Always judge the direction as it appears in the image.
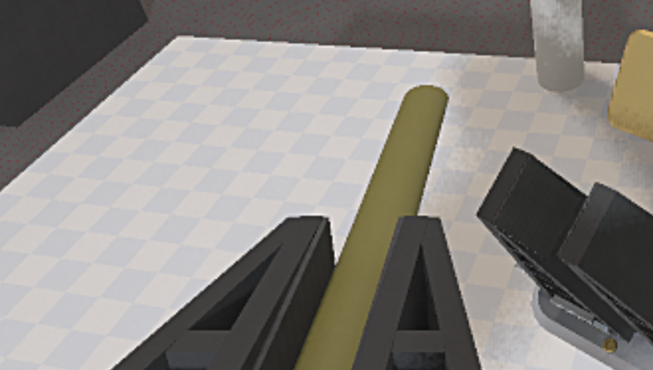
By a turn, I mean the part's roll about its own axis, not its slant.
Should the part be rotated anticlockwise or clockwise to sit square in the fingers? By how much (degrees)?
4.7° clockwise
